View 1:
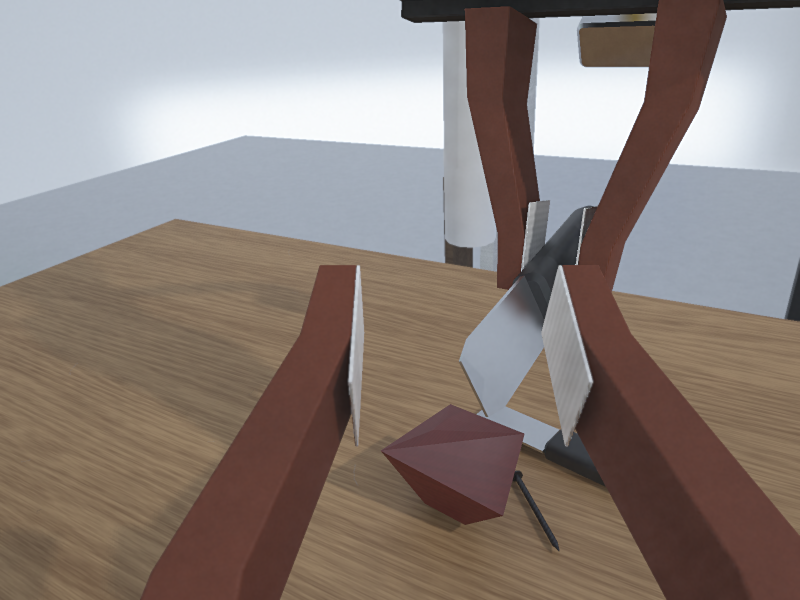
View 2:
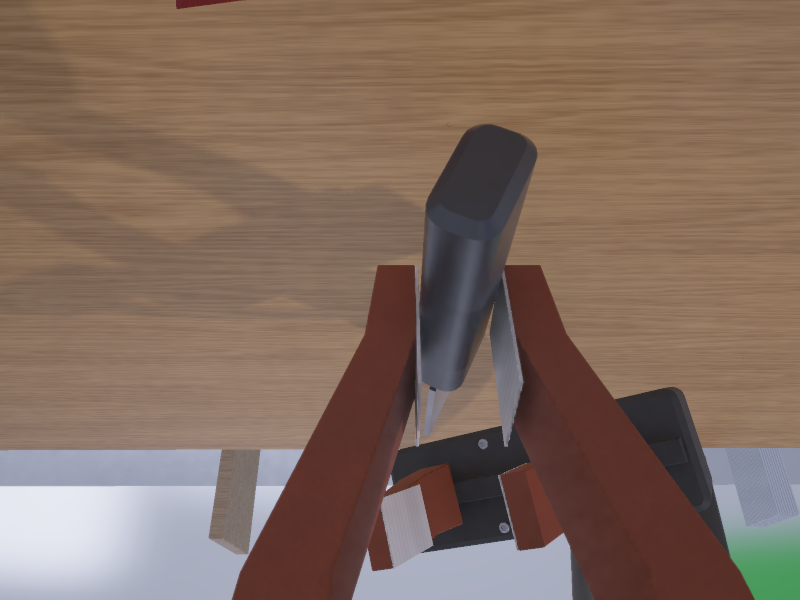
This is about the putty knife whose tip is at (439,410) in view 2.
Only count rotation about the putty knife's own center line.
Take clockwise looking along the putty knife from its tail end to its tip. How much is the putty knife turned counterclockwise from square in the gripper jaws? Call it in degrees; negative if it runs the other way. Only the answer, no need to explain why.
-25
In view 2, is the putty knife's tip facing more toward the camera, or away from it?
away
